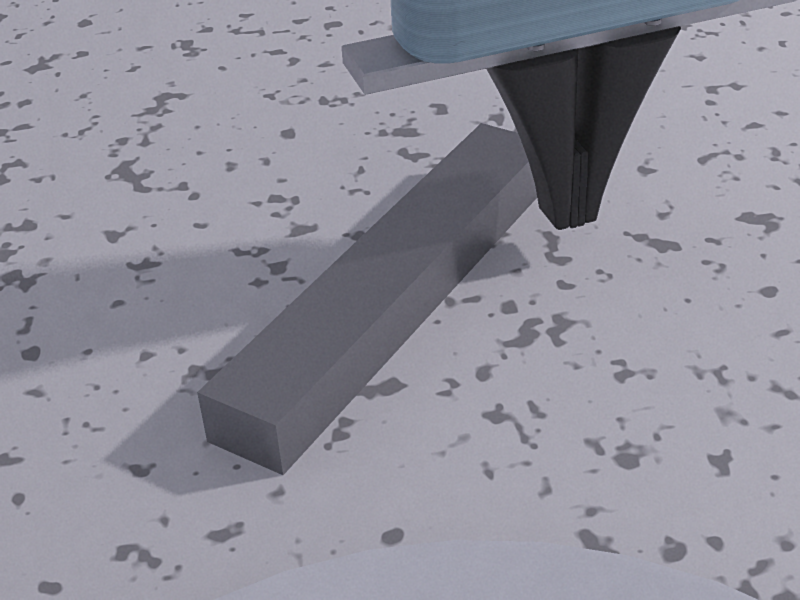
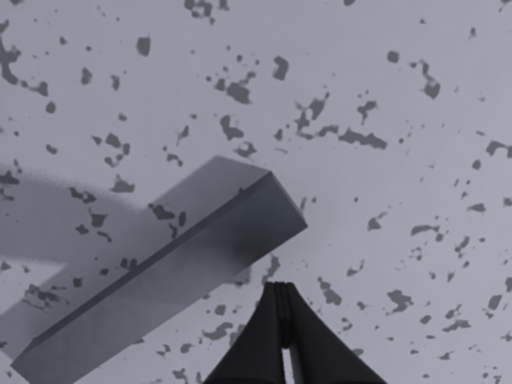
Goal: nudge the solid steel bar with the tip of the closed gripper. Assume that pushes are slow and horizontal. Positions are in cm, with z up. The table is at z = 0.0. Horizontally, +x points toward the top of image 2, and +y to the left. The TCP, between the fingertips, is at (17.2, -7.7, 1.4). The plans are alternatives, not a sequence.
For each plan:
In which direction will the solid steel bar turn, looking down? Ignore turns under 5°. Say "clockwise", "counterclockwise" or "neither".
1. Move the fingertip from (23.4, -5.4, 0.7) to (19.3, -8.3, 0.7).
clockwise
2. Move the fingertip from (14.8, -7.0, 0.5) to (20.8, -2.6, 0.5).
counterclockwise
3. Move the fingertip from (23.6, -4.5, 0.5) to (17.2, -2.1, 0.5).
clockwise
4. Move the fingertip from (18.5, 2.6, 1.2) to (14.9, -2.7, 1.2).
counterclockwise
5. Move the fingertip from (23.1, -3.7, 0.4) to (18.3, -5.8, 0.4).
clockwise
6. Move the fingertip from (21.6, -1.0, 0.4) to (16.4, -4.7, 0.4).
clockwise
